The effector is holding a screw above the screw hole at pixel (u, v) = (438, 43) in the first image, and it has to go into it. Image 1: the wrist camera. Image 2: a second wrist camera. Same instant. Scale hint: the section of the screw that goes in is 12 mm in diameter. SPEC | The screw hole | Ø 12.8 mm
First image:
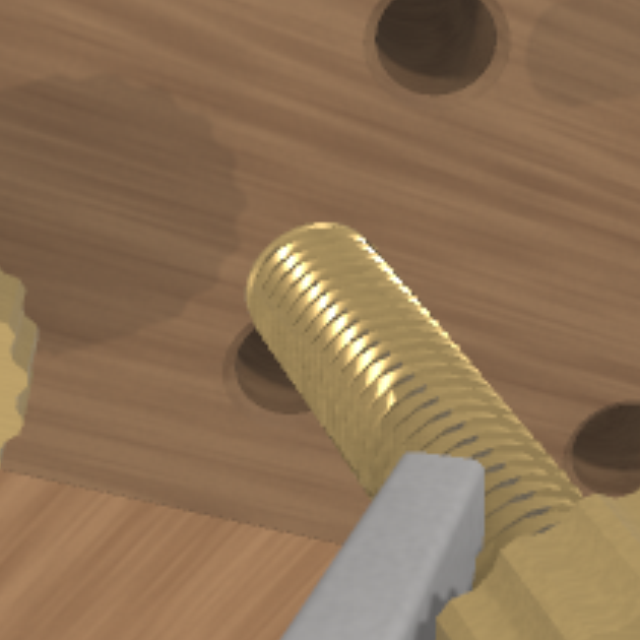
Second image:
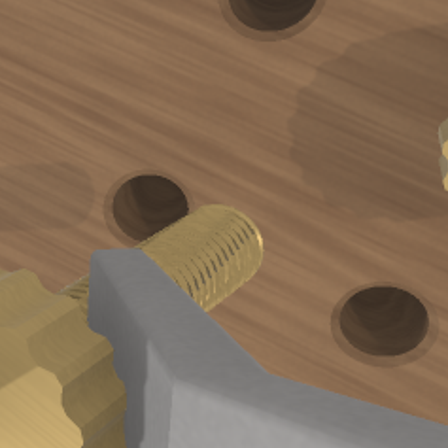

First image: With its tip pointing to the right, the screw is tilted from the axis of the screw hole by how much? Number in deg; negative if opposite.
-15
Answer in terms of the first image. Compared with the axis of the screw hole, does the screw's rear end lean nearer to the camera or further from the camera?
Further
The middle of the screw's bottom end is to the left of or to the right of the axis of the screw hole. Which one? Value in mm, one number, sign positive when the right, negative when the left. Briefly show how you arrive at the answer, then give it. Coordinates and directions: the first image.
Tip at (312, 281), screw hole at (438, 43)
Gap along the axis ≈ 36.4 mm
Pushed straight in, it lands at (296, 131)
Its miss has a component of 157.2 px to the left
Scale that way ≈ 9.75 px/mm
Offset = 157.2 / 9.75 = 16.1 mm
=> -16.1
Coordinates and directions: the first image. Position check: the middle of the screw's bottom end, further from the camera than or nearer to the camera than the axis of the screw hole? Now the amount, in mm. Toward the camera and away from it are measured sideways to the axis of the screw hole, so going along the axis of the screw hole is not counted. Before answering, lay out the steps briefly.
The first image: tip at (312, 281), screw hole at (438, 43)
The second image: tip at (220, 245), screw hole at (148, 211)
Let g be the gap along the axis, d the offset away from the first image's camera, and s the offset to the right in the first image
s ≈ -16.1 mm
In the first image it looks 16.0 mm out along the axis: 0.33 g + 0.94 d + 0.13 s = 16.0
In the second image it looks 0.1 mm out along the axis: 0.36 g - 0.8 d + 0.48 s = 0.1
Solving: g = 36.2 mm, d = 6.5 mm
=> 6.5 mm further
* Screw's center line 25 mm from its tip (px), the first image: (420, 426)
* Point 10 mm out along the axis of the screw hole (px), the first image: (449, 73)
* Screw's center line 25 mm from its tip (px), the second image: (138, 301)
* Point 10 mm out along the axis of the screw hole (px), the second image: (138, 231)
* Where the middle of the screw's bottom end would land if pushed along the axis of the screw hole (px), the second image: (245, 167)
